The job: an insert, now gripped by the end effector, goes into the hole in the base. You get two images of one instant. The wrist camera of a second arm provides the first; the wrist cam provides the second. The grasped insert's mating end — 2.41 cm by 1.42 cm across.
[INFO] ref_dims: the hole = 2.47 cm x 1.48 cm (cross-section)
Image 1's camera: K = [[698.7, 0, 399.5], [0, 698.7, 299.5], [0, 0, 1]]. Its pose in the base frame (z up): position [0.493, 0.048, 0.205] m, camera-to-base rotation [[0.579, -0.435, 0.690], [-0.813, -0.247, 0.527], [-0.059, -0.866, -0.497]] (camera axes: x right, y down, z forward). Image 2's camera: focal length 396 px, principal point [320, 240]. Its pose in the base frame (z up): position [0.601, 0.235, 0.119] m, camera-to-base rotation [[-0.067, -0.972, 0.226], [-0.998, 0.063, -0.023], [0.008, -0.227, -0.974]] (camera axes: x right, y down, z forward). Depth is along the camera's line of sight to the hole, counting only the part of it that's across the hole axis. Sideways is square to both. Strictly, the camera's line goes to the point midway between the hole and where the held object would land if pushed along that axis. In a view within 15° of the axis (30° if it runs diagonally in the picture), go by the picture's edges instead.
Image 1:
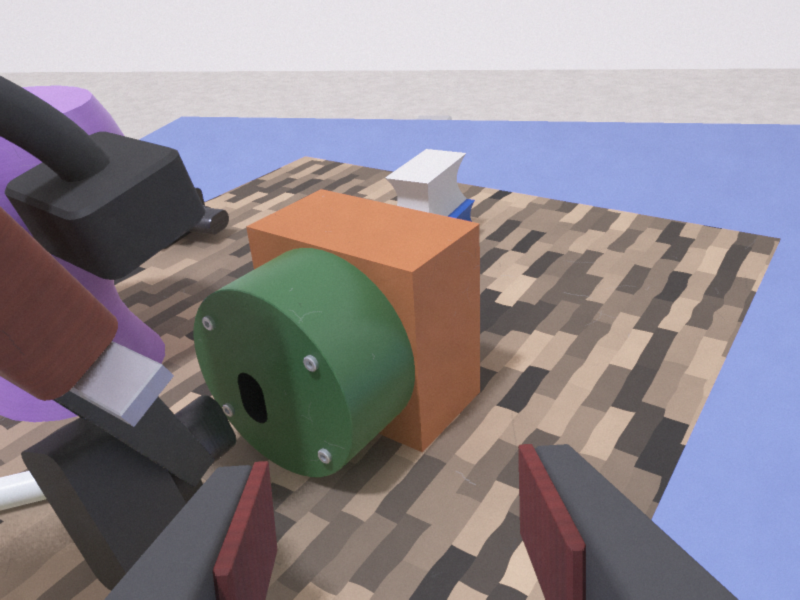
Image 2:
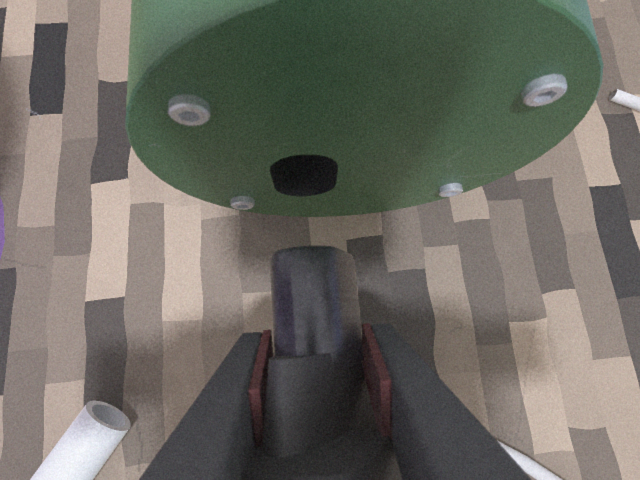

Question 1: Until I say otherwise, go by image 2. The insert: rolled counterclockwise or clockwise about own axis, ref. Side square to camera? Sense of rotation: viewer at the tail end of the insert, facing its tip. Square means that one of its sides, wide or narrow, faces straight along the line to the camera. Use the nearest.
counterclockwise

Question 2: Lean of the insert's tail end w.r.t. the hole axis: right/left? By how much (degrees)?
right, 1°

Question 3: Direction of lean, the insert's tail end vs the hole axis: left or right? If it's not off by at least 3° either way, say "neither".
neither

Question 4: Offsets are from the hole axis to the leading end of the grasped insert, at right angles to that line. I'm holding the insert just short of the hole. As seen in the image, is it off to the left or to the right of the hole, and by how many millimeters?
To the right, 1 mm

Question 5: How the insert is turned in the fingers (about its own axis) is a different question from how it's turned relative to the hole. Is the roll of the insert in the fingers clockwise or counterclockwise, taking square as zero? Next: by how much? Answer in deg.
counterclockwise, 22°

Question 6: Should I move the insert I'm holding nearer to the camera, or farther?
I should move it farther.

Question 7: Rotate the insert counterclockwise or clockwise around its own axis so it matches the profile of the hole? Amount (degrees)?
clockwise, 22°

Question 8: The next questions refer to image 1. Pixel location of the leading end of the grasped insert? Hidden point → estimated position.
[218, 420]

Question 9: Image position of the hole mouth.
[252, 398]

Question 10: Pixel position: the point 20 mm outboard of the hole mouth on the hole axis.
[214, 426]

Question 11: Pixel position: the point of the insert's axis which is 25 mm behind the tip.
[166, 460]

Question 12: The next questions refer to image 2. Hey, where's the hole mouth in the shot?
[304, 178]

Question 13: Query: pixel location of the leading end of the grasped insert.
[313, 255]

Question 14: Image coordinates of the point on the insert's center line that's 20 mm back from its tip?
[321, 353]

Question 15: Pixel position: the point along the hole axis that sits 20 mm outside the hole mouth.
[310, 264]

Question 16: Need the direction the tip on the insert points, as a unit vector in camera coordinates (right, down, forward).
[-0.08, -0.97, 0.21]

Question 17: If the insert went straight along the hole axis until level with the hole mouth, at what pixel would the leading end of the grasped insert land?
[308, 174]

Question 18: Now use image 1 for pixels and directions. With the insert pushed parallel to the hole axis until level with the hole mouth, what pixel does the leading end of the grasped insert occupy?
[253, 394]
